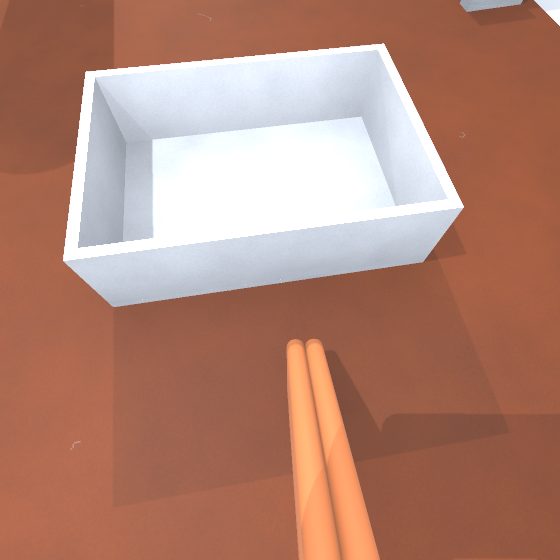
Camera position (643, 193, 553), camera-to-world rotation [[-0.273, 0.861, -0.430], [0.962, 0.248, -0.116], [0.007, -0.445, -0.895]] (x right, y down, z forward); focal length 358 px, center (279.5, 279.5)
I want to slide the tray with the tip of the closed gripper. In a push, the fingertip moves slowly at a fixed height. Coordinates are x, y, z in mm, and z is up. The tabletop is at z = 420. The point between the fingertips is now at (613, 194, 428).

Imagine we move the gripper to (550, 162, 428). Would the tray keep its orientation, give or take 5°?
Yes
